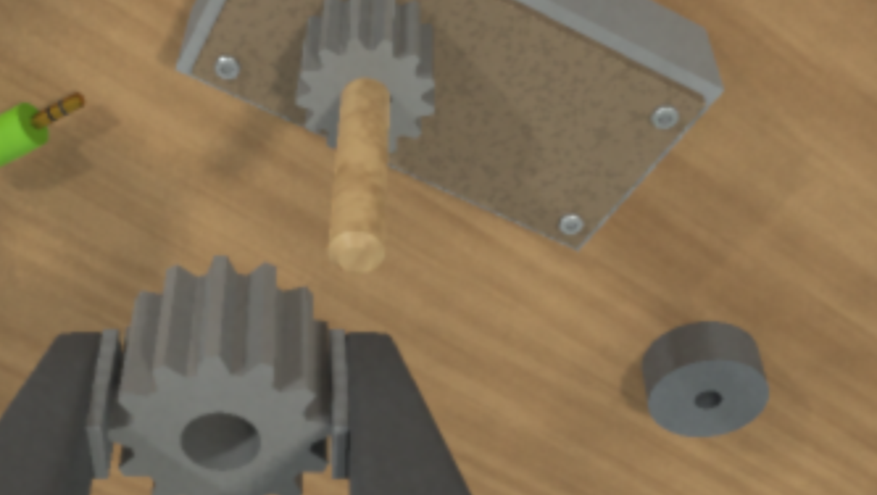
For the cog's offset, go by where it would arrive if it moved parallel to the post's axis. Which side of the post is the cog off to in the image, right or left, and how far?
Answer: Left, 16.1 mm
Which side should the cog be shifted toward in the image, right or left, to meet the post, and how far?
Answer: Right, 16.1 mm
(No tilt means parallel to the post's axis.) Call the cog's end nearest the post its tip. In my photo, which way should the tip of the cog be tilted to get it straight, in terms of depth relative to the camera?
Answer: Toward the camera
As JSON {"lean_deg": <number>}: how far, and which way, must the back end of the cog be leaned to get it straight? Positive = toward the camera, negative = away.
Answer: {"lean_deg": -7}
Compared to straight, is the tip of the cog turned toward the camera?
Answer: No
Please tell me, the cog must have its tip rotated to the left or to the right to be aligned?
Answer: To the right.
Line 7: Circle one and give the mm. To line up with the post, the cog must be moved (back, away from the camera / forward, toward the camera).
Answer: Back, away from the camera, 16.1 mm
